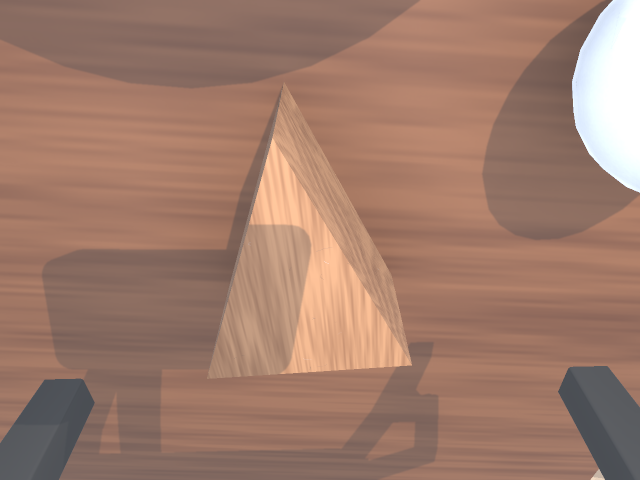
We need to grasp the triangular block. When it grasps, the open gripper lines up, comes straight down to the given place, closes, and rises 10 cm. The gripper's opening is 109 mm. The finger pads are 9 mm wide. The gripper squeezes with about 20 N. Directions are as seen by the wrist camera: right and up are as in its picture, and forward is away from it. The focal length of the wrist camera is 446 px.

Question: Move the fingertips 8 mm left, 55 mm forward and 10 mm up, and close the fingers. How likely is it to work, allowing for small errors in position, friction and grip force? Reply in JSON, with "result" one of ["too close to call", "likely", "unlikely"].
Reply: {"result": "too close to call"}
